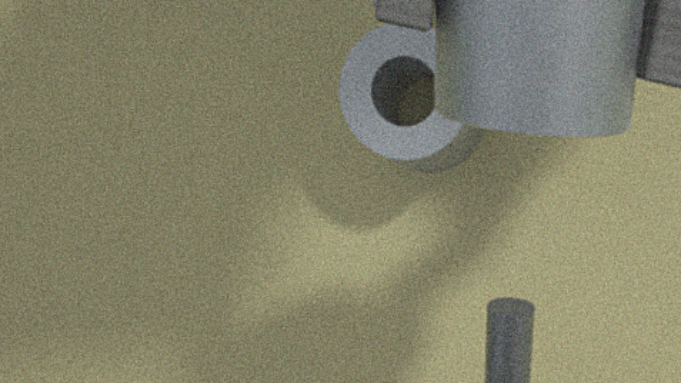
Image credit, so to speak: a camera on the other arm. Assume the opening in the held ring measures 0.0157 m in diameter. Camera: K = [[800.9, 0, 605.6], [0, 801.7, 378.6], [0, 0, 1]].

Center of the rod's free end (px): (511, 306)
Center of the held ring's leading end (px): (534, 117)
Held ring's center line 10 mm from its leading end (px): (538, 49)
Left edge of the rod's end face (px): (487, 304)
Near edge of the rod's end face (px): (510, 315)
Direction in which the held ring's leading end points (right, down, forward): [-0.10, 0.88, 0.46]
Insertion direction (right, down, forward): [-0.10, 0.88, 0.46]
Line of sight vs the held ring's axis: 80 deg
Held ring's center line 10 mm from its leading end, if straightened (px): (538, 49)
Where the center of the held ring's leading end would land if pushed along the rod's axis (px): (526, 250)
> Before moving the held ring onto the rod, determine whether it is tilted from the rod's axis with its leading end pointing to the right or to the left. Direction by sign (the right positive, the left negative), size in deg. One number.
0
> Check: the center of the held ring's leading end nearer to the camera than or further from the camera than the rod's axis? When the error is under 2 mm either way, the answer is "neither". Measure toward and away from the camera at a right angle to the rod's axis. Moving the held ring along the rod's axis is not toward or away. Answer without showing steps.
Further
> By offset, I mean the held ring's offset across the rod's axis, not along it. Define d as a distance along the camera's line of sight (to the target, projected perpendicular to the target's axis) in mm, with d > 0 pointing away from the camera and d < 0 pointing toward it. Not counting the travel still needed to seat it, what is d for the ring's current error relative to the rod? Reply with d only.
24.8
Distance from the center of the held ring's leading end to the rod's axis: 24.9 mm
